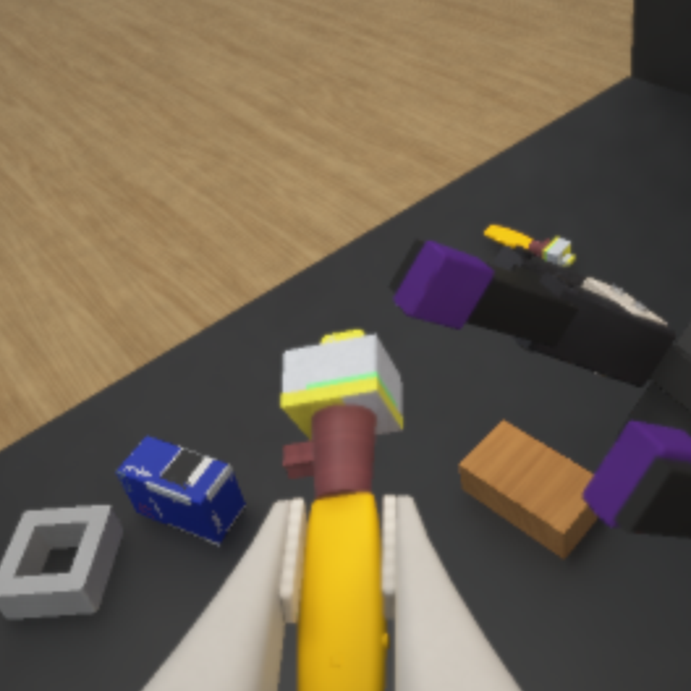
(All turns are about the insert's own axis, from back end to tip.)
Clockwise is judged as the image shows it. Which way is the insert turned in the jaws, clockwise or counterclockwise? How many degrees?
Counterclockwise, 14°
